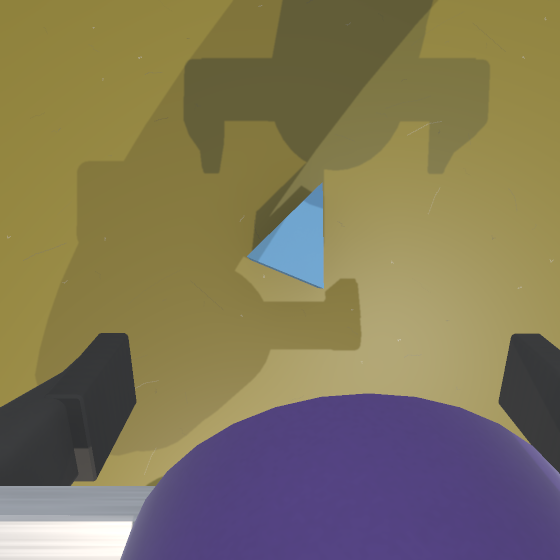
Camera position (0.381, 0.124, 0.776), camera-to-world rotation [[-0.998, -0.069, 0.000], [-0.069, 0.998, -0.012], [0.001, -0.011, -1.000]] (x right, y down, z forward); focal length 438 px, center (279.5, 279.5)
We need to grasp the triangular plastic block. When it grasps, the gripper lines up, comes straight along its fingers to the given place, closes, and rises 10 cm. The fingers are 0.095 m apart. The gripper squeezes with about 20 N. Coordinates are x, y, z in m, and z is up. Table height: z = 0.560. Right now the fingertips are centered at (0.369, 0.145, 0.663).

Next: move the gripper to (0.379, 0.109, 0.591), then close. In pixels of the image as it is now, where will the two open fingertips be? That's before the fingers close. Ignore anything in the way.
(174, 250) and (399, 250)

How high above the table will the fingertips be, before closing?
0.031 m

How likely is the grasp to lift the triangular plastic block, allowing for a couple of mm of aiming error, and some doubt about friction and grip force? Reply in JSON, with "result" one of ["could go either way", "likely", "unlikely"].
{"result": "unlikely"}

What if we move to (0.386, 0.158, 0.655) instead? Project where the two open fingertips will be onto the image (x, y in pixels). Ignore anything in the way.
(78, 405) and (423, 405)

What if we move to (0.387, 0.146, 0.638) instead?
(105, 353) and (407, 353)
